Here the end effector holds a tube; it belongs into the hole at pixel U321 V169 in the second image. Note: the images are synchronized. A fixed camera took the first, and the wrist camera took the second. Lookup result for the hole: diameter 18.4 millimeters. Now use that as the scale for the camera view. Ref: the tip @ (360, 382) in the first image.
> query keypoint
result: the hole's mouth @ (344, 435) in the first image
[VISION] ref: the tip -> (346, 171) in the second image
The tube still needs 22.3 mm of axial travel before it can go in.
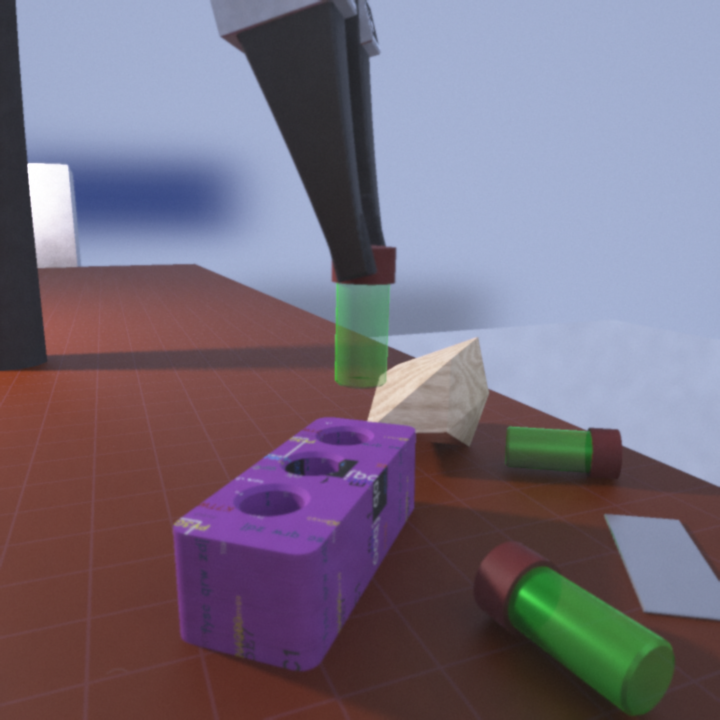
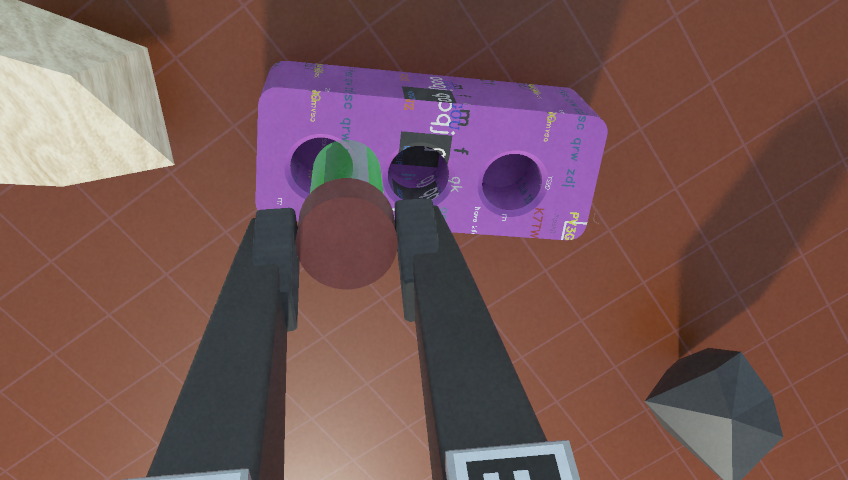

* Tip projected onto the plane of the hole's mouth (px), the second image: (346, 143)
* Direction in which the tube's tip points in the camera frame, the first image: [-0.03, 0.97, 0.22]
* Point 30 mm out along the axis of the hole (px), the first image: (344, 355)

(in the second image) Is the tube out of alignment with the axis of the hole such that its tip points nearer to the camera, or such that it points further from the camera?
Further

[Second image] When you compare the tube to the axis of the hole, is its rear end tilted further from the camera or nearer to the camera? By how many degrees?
Nearer, 2°

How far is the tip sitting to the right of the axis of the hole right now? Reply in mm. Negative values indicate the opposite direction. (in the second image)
6.9
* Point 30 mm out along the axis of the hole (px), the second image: (318, 211)
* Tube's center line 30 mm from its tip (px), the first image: (362, 296)

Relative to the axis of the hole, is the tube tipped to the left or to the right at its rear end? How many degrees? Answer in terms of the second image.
0°

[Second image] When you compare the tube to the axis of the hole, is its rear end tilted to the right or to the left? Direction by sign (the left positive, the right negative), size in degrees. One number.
0
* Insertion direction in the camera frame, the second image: [-0.09, -0.44, 0.89]
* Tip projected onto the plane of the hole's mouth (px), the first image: (360, 444)

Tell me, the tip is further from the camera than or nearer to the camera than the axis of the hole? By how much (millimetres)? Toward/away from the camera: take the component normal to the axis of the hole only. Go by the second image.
Nearer, 8.4 mm

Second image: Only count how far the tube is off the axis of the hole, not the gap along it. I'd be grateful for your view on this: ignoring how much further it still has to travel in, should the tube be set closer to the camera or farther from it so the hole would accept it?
farther
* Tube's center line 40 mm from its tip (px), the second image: (346, 232)
